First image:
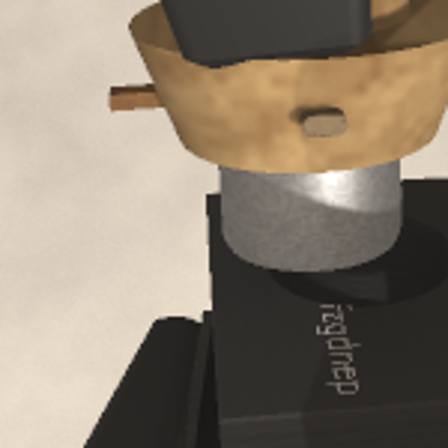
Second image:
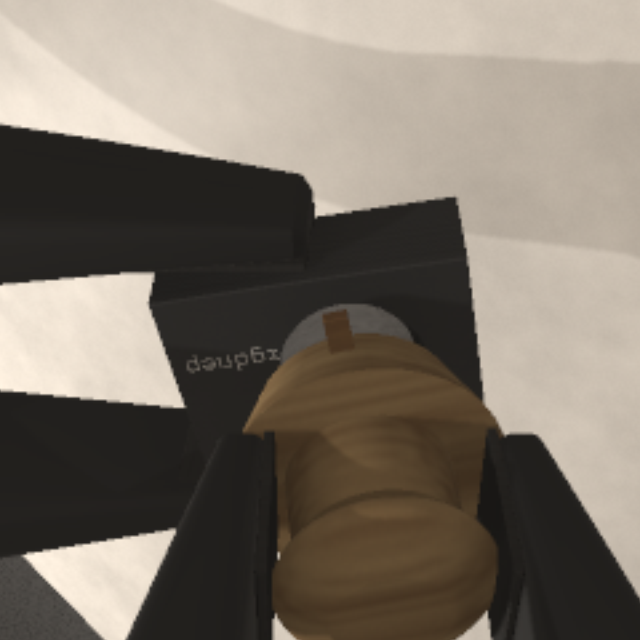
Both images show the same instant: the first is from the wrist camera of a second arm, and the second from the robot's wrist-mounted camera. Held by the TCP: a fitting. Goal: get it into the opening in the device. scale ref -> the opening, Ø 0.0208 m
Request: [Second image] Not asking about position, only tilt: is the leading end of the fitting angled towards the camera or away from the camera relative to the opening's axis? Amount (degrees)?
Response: 0°
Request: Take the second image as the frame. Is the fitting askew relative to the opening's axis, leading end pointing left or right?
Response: left
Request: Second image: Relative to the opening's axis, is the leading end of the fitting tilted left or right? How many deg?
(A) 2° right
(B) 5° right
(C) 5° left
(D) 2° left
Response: C
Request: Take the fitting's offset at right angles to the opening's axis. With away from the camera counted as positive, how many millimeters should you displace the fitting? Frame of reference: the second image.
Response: 5 mm
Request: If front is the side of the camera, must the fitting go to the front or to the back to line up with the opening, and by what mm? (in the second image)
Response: To the back, 5 mm.
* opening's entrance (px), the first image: [360, 255]
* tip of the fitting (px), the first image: [312, 235]
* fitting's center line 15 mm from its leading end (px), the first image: [307, 101]
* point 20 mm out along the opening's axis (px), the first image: [358, 86]
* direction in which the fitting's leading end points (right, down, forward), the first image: [0.02, 0.89, 0.46]
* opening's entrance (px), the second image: [357, 366]
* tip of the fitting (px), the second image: [347, 355]
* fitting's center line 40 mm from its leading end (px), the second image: [385, 574]
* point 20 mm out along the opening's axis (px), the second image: [361, 464]
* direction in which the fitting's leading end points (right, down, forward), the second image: [-0.09, -0.66, 0.74]
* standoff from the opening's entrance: 3 mm
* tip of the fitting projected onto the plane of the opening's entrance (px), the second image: [347, 339]
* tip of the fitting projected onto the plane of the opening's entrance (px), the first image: [313, 262]
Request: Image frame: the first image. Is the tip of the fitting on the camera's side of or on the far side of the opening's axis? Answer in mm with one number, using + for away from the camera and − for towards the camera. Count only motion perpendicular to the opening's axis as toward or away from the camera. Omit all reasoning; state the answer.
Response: -1
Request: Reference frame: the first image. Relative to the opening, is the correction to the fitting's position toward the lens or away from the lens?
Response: Away from the lens
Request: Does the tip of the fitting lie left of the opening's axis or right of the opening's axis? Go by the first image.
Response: left
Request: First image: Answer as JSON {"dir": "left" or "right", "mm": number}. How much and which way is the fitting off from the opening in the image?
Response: {"dir": "left", "mm": 5}
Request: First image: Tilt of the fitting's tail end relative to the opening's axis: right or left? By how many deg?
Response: 0°
